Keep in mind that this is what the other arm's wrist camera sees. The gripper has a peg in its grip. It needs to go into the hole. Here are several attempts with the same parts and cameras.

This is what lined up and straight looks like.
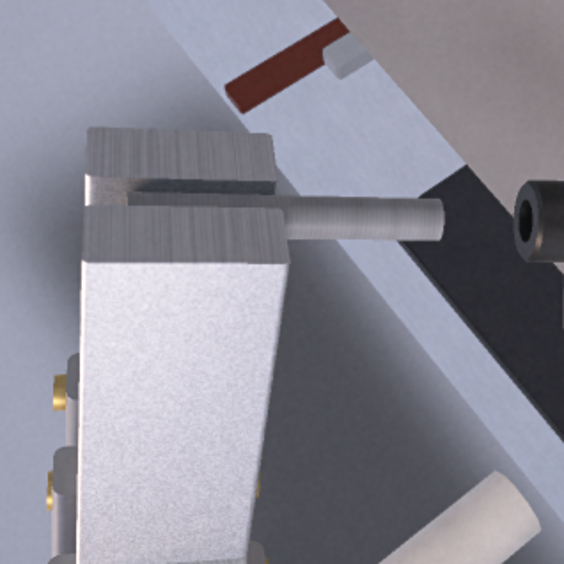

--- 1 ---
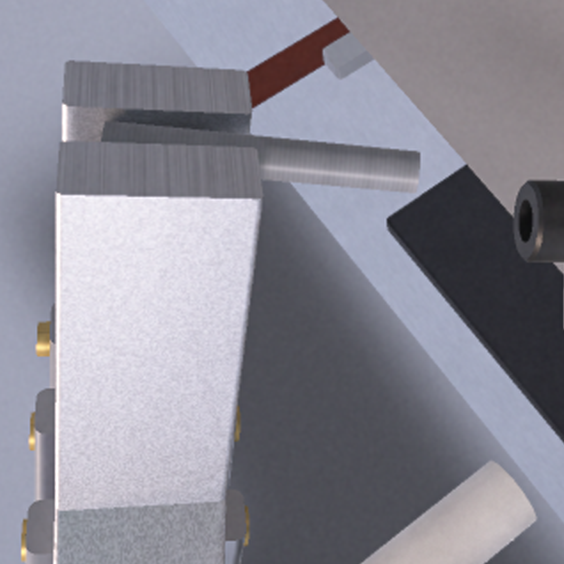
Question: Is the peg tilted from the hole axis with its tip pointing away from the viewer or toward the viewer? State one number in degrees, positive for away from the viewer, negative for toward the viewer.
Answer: -8
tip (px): (417, 172)
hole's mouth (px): (525, 221)

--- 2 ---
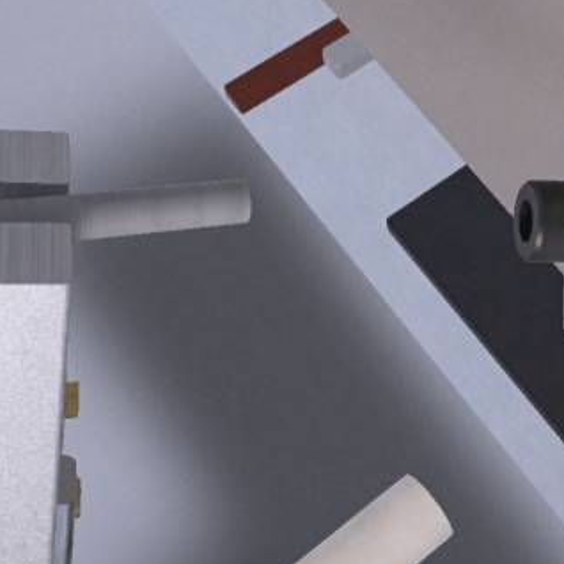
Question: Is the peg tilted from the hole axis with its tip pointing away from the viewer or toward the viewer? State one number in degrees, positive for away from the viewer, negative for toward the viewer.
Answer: 9
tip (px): (244, 200)
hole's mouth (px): (525, 221)

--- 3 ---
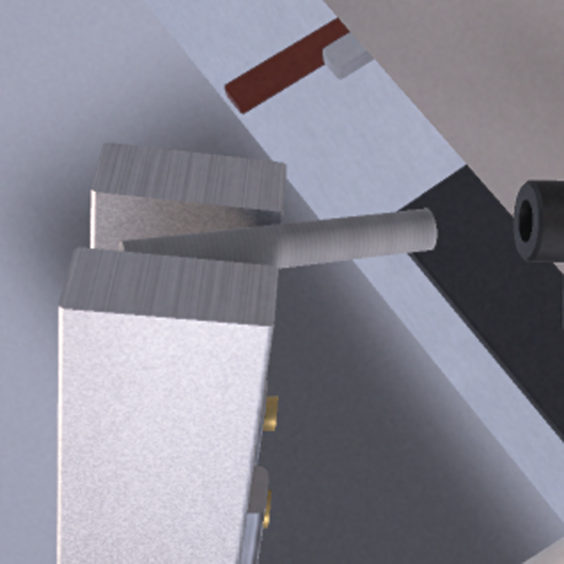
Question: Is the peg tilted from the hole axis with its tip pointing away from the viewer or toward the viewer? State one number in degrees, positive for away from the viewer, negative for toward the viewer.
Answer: 8
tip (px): (428, 229)
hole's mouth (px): (525, 221)
